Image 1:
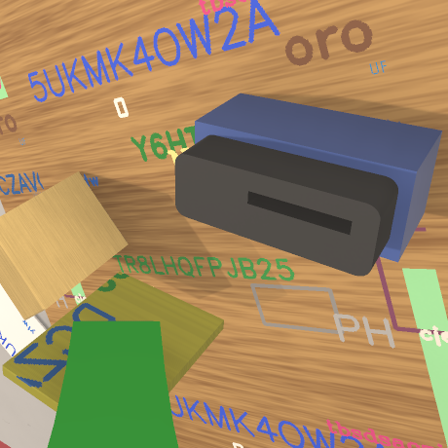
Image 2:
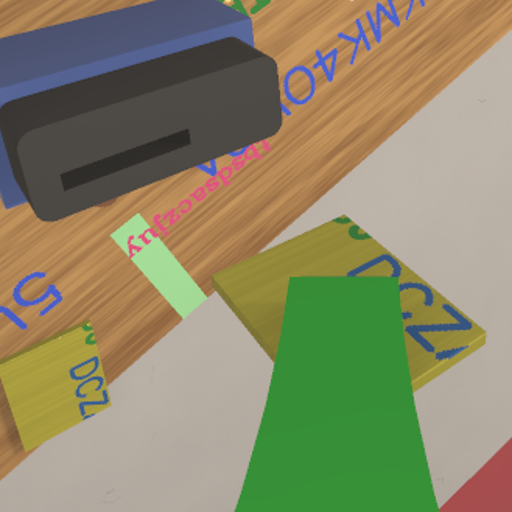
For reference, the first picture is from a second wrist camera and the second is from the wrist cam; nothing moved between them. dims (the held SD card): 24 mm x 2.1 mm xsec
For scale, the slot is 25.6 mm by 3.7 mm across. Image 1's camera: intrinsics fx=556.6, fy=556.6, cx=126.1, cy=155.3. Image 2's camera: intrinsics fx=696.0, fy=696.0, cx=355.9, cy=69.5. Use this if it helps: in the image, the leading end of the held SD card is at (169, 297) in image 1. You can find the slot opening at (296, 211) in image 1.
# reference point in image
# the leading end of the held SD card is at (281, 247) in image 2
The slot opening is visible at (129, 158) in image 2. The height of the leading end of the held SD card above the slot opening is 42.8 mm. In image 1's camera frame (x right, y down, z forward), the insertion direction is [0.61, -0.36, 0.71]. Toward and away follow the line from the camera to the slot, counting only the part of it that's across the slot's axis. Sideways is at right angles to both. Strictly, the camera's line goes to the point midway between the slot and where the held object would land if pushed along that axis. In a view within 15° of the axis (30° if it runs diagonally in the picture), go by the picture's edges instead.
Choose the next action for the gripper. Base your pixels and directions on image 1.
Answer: Shift the held SD card 0.68 cm right and 0.47 cm towards the camera. Then slide it straight in.
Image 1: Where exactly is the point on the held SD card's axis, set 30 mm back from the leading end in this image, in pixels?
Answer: (63, 398)
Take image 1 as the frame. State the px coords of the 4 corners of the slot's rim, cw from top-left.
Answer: (248, 190), (352, 221), (349, 235), (247, 203)
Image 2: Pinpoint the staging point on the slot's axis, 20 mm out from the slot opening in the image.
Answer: (171, 204)
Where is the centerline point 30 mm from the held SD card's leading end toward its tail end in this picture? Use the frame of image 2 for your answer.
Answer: (407, 373)
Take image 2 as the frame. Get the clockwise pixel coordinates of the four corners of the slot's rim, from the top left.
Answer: (59, 174), (188, 128), (191, 144), (64, 191)
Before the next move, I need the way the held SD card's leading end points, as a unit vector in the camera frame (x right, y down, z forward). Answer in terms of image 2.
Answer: [-0.60, -0.34, 0.72]
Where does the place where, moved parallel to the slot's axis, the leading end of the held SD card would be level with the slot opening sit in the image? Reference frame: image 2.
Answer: (168, 141)
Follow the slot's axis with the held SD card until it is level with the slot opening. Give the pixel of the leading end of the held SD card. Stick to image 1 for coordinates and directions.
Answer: (264, 204)
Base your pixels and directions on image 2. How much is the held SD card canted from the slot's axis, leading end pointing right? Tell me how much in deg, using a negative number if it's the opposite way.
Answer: 1
